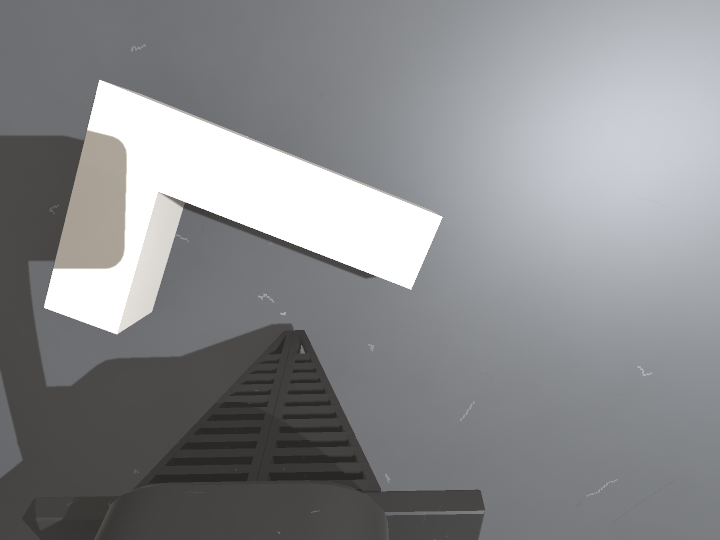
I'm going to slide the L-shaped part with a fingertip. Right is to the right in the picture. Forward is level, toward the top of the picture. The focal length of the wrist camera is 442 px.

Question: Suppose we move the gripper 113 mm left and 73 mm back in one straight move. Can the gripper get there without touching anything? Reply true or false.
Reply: true
